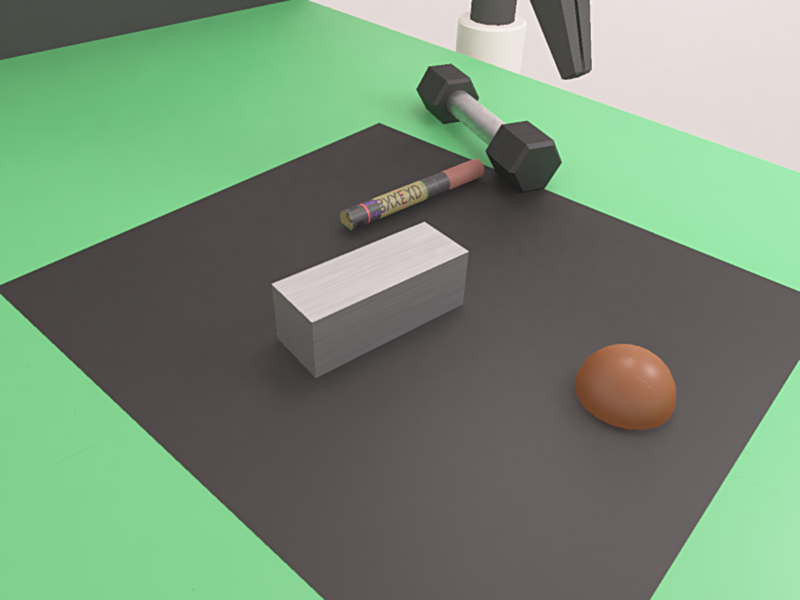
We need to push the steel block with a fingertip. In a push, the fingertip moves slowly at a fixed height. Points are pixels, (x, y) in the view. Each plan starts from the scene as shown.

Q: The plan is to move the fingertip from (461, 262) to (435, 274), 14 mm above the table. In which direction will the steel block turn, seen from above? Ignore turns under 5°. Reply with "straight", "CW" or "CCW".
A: straight

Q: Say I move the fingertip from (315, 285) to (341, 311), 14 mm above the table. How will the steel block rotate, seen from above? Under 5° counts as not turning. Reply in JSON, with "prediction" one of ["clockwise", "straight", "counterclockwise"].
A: {"prediction": "counterclockwise"}

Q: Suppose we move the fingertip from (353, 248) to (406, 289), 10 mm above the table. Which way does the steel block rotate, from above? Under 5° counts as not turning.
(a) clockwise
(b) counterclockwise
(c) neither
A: a

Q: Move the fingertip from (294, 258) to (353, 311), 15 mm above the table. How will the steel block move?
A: It slides, and turns counterclockwise by about 20° (seen from above).

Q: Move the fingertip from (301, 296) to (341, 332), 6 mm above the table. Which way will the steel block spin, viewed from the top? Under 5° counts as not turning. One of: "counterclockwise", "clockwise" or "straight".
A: counterclockwise

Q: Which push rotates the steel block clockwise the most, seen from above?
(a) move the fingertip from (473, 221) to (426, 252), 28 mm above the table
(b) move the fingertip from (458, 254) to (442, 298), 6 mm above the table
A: (b)
